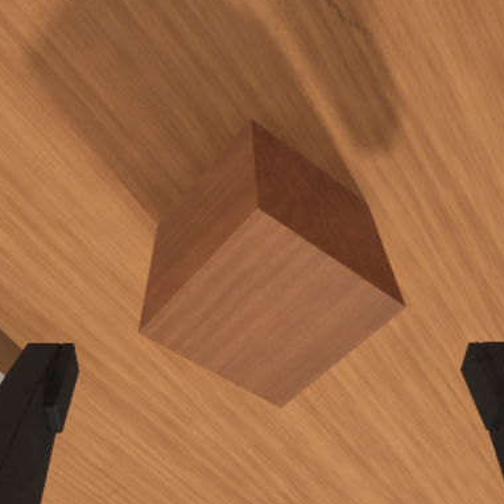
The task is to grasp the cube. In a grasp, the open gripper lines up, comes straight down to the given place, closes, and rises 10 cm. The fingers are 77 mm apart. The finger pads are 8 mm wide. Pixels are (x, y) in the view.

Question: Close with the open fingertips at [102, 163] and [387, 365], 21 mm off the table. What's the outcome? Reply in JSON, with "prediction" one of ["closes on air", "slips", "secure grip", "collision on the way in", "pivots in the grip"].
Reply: {"prediction": "secure grip"}
